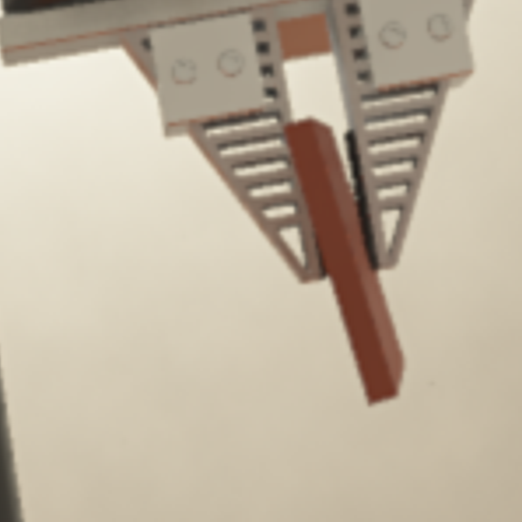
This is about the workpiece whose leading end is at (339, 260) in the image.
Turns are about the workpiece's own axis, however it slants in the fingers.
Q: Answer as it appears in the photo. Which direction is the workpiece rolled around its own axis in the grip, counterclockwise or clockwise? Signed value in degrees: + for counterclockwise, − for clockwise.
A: 7
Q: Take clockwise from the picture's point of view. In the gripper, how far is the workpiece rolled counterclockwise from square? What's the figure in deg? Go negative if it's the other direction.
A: 7
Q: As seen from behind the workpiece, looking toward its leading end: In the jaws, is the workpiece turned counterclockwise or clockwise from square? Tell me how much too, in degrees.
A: Clockwise, 7°
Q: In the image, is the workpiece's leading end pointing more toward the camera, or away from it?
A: Toward
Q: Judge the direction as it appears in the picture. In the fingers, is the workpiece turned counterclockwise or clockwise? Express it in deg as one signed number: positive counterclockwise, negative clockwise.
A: 7
